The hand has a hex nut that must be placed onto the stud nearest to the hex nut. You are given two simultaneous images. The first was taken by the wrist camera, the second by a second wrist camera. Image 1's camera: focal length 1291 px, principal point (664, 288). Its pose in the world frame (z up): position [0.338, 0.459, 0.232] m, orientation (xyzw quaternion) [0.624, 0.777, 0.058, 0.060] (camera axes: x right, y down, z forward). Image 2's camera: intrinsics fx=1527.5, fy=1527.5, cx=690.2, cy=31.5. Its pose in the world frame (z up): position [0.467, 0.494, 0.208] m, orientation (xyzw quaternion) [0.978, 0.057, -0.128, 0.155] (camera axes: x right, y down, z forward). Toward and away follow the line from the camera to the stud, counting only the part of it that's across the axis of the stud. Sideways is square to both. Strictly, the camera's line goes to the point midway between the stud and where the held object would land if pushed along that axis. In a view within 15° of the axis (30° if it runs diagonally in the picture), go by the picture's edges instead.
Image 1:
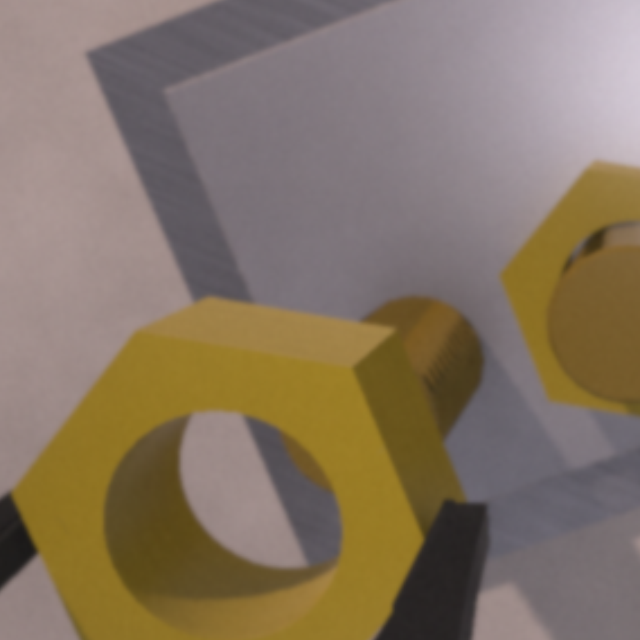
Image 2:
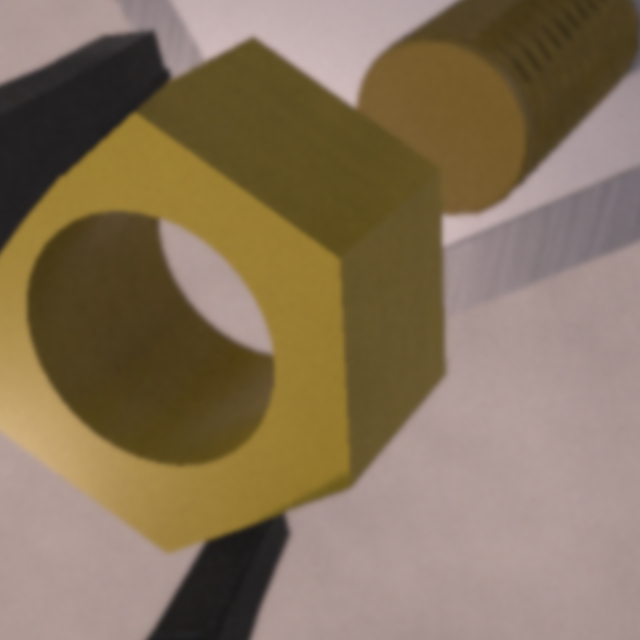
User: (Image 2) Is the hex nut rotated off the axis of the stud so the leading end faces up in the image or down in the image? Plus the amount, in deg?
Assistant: 0°

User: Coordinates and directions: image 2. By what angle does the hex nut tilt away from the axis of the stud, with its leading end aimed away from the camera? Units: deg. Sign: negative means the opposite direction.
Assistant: 0

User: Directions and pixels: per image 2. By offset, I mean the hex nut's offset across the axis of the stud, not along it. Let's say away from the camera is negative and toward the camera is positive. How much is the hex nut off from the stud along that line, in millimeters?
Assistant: -3.2 mm

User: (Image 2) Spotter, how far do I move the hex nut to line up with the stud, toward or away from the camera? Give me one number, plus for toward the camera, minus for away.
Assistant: +3.2 mm
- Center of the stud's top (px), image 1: (357, 424)
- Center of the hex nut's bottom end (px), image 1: (284, 468)
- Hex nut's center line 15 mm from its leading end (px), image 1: (240, 510)
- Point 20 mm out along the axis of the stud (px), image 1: (317, 465)
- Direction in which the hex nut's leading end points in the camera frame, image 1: [0.02, -0.16, 0.99]
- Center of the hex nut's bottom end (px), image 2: (268, 244)
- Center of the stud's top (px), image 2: (440, 128)
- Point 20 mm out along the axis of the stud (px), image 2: (363, 192)
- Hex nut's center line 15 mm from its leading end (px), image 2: (182, 313)
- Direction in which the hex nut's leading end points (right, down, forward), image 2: [0.27, -0.29, 0.92]
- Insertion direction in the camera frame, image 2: [0.27, -0.29, 0.92]
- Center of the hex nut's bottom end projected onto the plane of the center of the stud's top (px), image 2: (412, 129)
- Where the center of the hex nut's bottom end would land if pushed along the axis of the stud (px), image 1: (355, 399)
